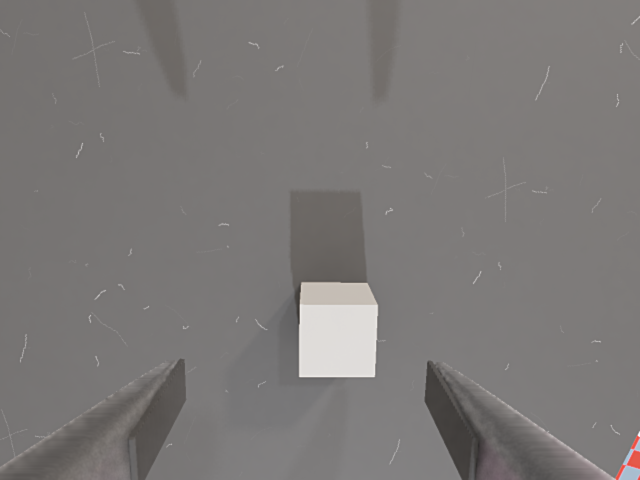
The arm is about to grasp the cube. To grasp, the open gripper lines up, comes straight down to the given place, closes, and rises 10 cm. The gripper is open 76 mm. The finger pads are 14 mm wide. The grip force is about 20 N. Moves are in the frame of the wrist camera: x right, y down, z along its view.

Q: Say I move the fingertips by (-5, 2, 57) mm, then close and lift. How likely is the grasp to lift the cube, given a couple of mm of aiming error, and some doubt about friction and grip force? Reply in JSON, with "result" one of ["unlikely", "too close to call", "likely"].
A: {"result": "likely"}
